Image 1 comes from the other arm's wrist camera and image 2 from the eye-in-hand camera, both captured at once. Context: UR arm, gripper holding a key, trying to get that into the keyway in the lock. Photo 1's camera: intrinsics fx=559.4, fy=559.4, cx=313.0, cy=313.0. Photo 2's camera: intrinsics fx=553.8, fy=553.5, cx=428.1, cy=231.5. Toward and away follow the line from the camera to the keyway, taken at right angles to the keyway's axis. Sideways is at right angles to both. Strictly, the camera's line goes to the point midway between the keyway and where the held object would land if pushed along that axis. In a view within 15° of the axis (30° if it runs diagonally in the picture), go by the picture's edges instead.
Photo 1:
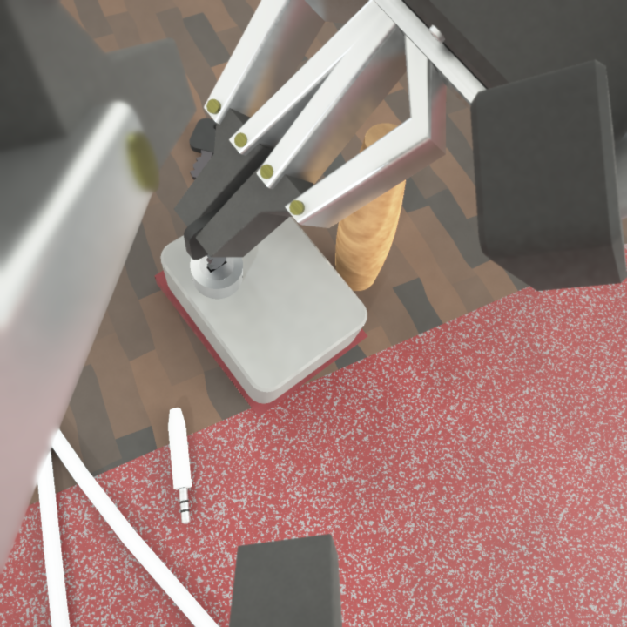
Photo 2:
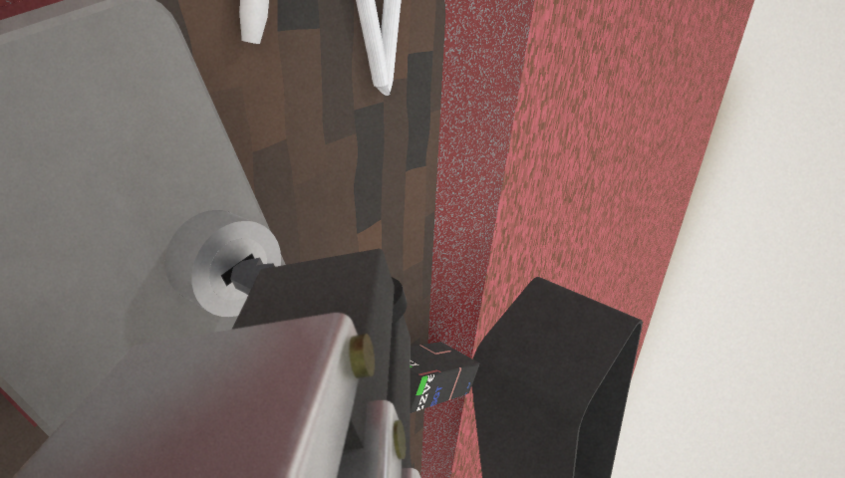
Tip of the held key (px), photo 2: [240, 268]
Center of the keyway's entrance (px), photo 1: [216, 264]
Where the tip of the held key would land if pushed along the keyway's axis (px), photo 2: [239, 268]
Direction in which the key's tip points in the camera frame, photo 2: [-0.76, -0.23, 0.61]
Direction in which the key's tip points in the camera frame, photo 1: [-0.13, 0.33, 0.94]
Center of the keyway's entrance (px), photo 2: [239, 269]
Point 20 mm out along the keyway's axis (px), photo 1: [215, 242]
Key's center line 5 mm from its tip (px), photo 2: [253, 275]
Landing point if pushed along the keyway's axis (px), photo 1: [216, 265]
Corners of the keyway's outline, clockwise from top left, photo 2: [220, 275], [252, 252], [257, 263], [226, 286]
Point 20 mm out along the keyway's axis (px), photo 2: [297, 297]
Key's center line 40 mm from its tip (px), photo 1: [213, 216]
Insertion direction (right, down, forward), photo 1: [-0.13, 0.33, 0.93]
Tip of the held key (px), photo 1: [216, 265]
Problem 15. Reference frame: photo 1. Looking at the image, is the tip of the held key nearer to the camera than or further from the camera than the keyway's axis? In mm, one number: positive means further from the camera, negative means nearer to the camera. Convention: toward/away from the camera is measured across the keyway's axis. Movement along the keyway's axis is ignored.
0
